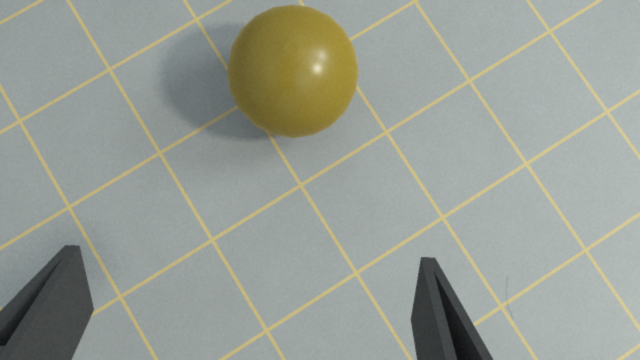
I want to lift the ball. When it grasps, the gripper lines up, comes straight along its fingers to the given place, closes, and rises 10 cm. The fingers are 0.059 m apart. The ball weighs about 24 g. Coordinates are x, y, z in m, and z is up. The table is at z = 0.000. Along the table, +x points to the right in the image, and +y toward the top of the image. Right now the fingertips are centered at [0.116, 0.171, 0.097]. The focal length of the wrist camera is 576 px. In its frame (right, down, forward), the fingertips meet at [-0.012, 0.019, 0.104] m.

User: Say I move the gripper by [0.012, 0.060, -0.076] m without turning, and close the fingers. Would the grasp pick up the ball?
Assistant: Yes

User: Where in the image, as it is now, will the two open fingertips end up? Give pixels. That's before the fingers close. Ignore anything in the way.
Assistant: [223, 85] and [403, 92]
